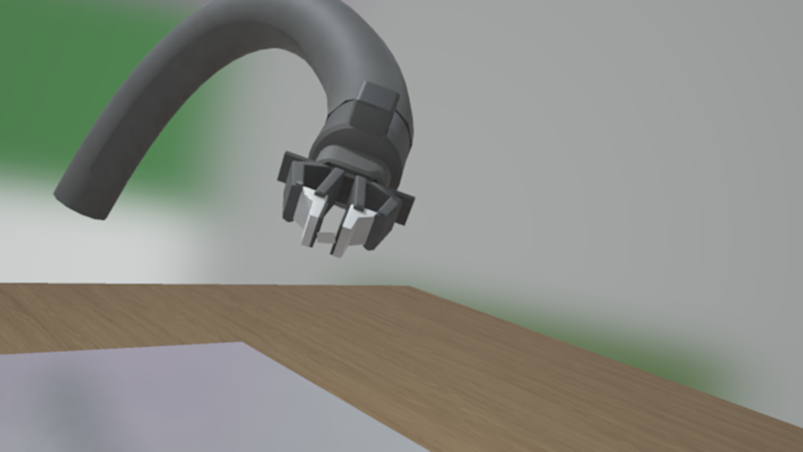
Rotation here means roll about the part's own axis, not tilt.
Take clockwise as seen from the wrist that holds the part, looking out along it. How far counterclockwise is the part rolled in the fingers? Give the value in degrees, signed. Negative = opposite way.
-18.5

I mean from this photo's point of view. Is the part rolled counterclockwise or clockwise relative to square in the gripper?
Counterclockwise

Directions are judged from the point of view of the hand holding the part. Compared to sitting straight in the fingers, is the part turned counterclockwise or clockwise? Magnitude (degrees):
Clockwise, 18.5°

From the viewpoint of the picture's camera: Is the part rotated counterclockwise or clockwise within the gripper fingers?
Counterclockwise
